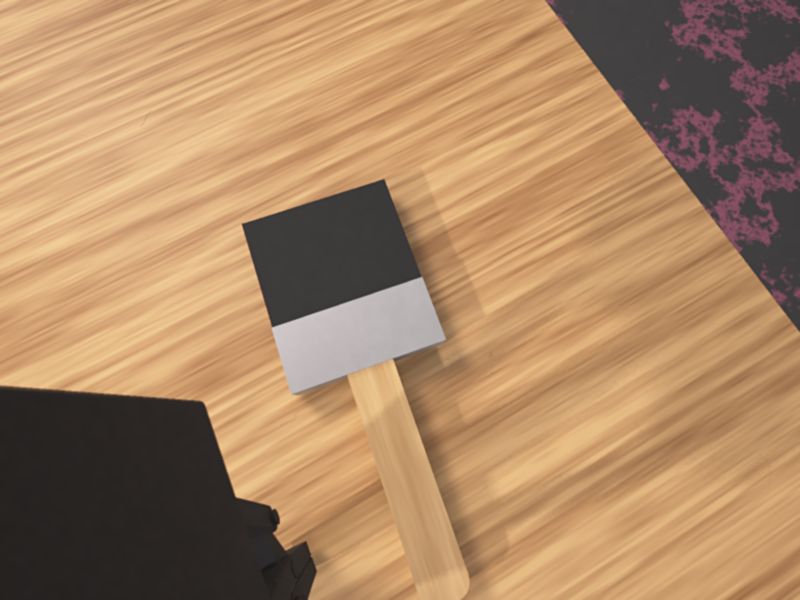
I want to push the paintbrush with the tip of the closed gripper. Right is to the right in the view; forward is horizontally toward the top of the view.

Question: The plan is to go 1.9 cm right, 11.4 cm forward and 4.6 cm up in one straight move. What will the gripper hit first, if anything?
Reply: Nothing
